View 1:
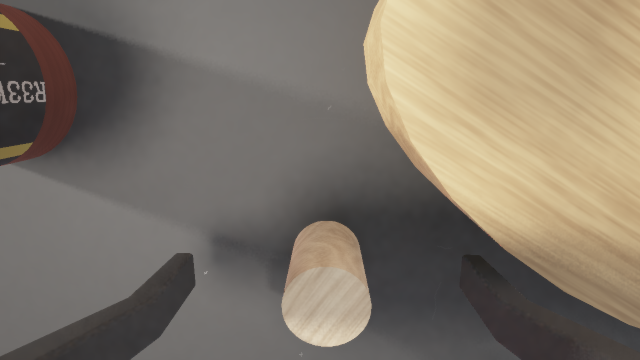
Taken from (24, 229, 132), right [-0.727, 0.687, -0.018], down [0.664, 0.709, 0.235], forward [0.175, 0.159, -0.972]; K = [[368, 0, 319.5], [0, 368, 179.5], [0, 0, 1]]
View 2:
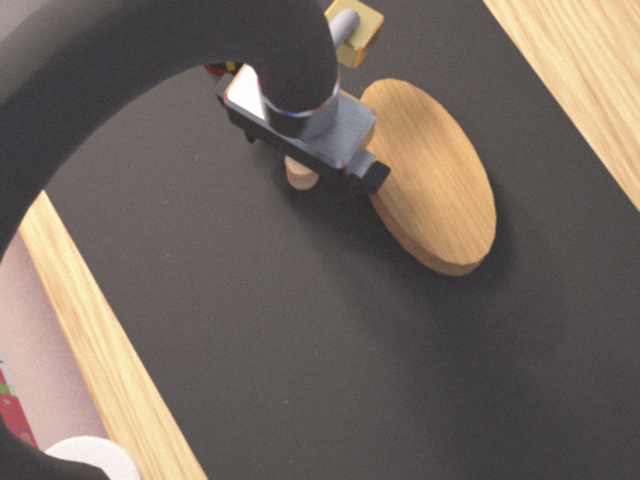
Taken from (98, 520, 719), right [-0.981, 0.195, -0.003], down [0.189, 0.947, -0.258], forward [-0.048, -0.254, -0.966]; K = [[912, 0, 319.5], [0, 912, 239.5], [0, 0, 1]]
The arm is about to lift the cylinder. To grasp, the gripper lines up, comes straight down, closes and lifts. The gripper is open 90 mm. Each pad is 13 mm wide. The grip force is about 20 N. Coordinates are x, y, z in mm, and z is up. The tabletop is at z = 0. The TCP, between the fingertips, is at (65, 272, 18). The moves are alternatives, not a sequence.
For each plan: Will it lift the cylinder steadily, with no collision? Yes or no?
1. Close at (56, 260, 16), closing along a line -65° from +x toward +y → No
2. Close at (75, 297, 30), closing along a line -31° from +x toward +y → No
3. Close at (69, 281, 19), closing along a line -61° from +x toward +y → Yes
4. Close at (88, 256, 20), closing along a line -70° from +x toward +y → No
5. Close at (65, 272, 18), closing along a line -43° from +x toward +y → Yes
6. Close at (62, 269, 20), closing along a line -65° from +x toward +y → Yes
